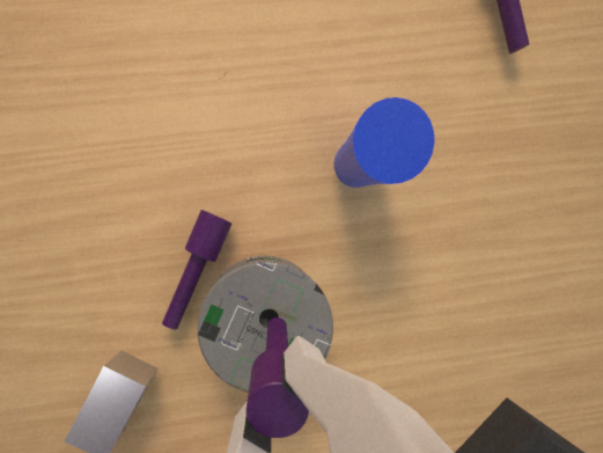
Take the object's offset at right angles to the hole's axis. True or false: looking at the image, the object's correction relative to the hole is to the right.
False
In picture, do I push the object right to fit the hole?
No
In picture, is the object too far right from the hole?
Yes
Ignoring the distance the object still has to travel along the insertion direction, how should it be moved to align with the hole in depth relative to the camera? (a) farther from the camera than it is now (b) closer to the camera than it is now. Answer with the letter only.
b
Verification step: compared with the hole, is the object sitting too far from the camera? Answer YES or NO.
YES
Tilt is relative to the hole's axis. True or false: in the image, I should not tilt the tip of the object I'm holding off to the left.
False
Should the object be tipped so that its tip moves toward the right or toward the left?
Its tip should move toward the left.
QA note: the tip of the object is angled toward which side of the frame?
Right
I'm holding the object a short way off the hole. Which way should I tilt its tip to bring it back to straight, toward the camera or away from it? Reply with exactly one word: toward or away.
away
